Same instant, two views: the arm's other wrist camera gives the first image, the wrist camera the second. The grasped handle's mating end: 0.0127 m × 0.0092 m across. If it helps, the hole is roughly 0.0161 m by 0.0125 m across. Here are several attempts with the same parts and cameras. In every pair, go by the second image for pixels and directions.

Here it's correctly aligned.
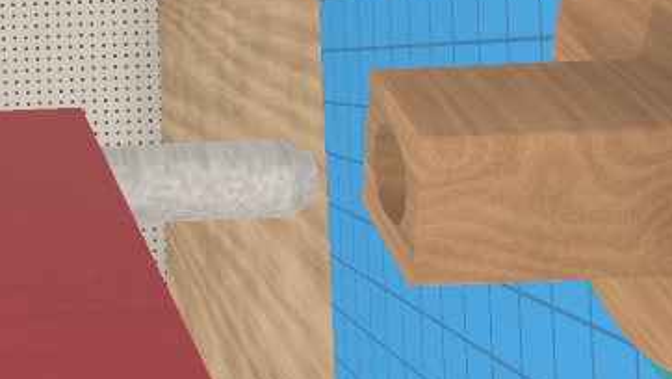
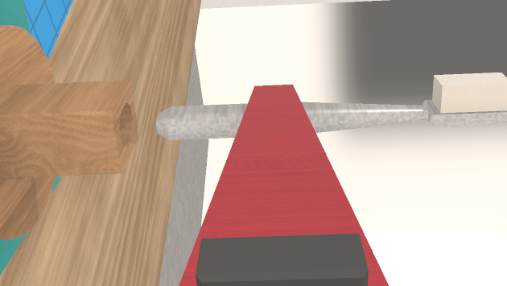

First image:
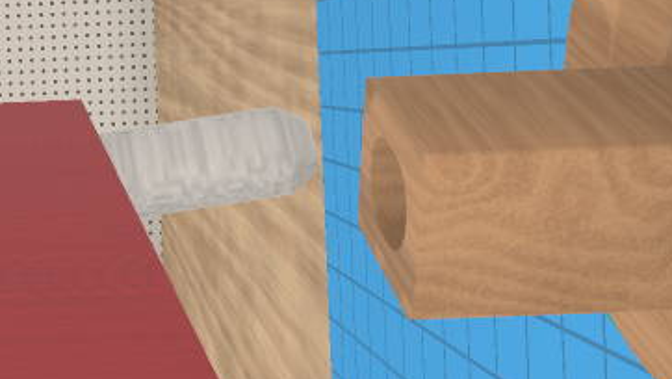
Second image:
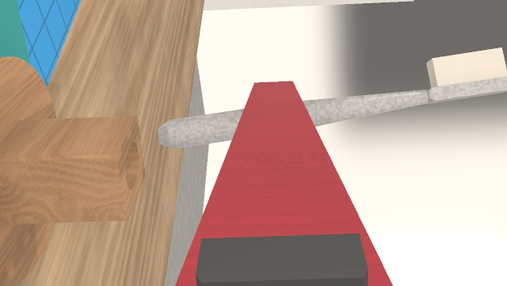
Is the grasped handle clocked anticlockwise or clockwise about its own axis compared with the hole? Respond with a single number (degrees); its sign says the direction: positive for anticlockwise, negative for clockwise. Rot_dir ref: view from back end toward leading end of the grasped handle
-30
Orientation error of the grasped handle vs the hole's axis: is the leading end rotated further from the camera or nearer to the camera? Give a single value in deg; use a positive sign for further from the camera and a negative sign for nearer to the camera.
4
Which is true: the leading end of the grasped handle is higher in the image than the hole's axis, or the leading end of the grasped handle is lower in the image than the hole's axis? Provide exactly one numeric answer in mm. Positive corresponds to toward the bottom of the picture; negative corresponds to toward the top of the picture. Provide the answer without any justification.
-8.7
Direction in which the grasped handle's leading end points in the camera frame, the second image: [-0.99, 0.15, 0.08]
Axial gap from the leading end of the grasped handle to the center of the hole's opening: 5.8 mm
